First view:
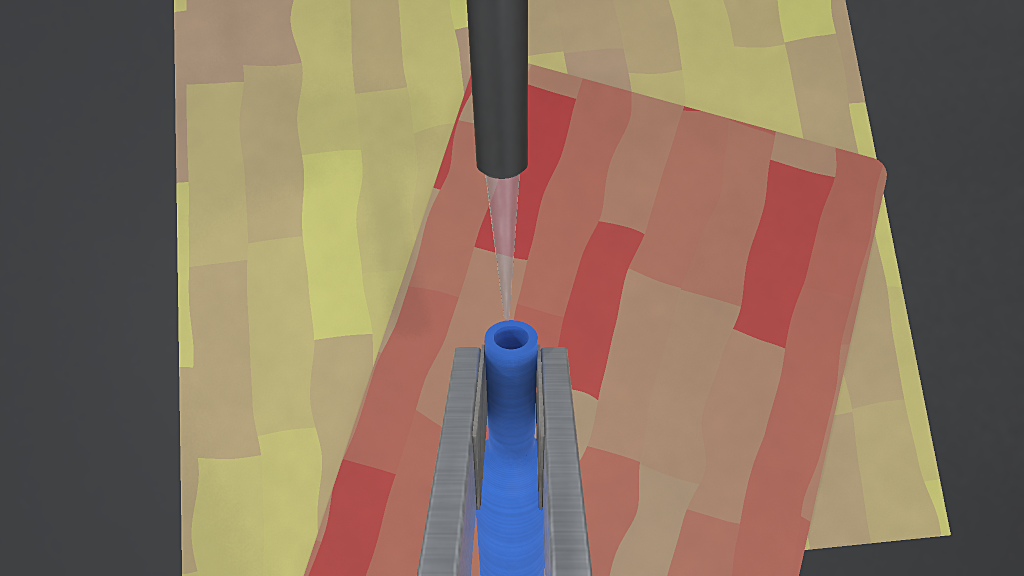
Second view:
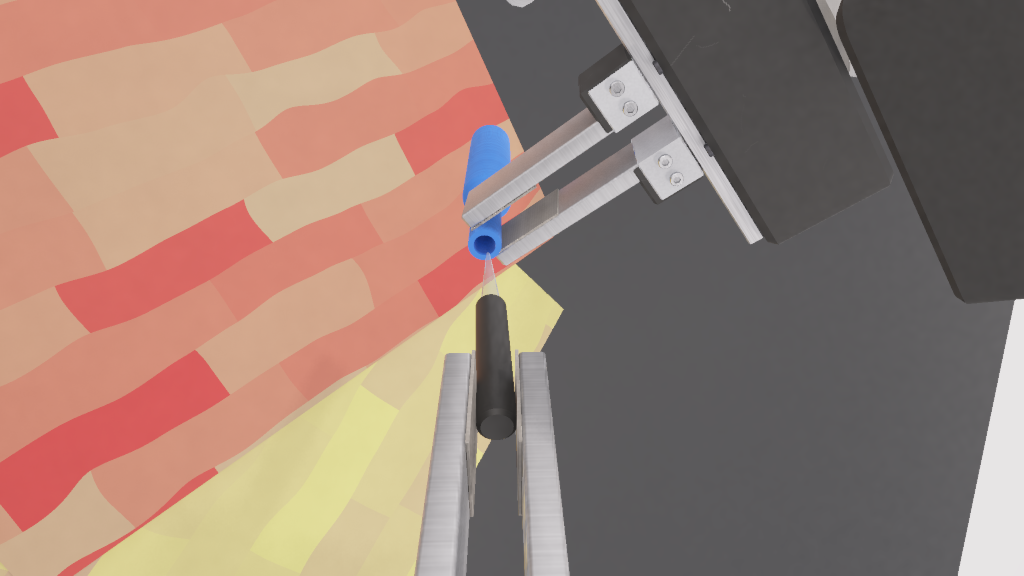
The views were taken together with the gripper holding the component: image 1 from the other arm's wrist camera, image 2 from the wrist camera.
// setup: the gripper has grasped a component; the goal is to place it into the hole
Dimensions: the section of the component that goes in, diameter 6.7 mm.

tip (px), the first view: (506, 316)
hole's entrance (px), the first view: (511, 337)
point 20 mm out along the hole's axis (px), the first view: (510, 269)
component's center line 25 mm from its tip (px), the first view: (504, 226)
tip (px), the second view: (488, 254)
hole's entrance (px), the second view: (484, 245)
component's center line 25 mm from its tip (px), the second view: (489, 286)
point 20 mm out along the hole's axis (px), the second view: (483, 269)
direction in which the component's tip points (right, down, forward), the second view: [-0.07, -0.48, 0.87]
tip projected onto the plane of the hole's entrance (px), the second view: (488, 245)
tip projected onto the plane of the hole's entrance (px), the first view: (507, 340)

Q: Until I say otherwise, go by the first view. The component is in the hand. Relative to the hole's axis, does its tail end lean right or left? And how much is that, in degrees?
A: left, 1 degree

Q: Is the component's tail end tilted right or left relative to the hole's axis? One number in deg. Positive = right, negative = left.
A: -1

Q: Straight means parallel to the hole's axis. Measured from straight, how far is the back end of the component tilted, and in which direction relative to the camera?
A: 2°, toward the camera

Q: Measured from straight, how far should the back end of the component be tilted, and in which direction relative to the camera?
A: 2°, away from the camera

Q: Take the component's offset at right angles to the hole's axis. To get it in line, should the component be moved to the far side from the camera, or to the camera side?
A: To the far side from the camera, 1.0 mm.

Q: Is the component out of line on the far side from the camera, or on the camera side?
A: On the camera side, 1.0 mm.
